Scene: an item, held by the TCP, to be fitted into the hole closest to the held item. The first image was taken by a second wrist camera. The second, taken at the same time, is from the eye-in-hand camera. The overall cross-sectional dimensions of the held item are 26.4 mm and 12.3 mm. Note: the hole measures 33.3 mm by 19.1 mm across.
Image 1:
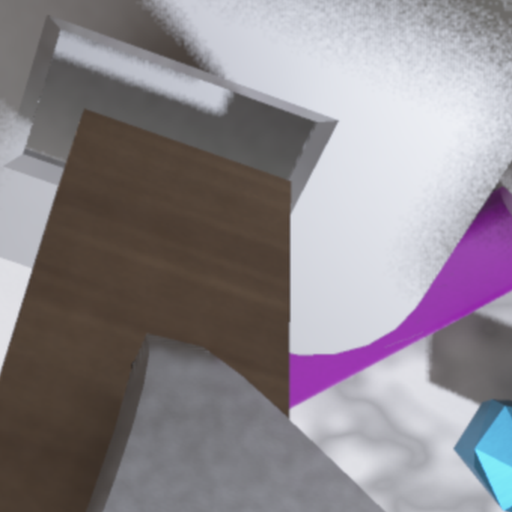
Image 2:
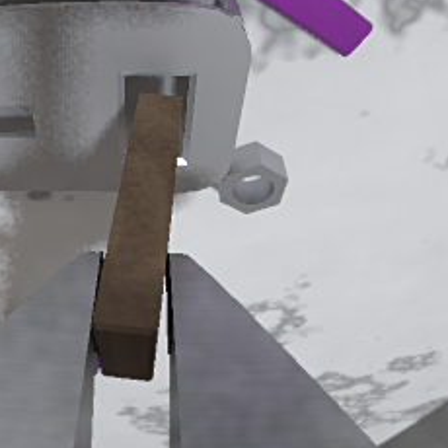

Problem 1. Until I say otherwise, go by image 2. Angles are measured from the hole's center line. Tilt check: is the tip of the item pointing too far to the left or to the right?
right
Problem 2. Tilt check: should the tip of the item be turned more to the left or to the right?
left
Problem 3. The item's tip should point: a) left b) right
a
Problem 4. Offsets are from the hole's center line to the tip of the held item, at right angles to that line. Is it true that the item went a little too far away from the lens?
No
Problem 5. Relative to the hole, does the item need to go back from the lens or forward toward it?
Back from the lens, 2.1 mm.
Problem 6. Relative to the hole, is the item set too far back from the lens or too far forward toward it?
Too far forward toward the lens, 2.1 mm.
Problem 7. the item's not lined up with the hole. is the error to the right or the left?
to the right
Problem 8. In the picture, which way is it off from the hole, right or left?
right
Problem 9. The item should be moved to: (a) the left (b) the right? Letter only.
a
